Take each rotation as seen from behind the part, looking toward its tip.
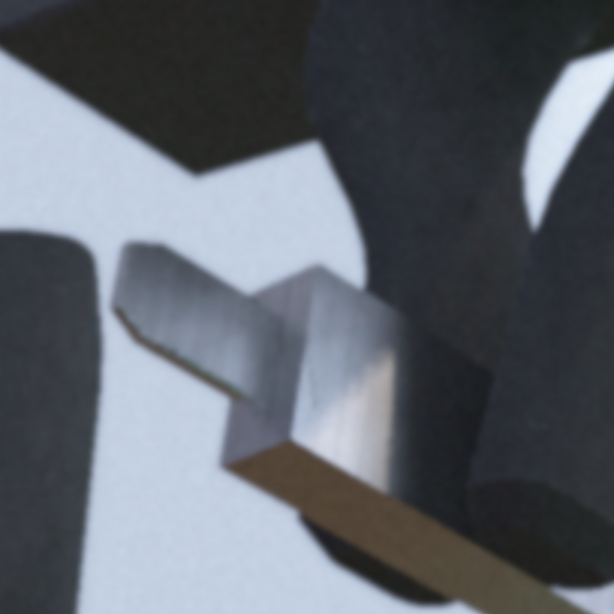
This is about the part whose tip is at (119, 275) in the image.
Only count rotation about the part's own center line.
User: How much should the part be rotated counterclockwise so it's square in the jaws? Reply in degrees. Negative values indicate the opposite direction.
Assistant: 10

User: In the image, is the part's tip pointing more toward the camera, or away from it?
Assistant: toward
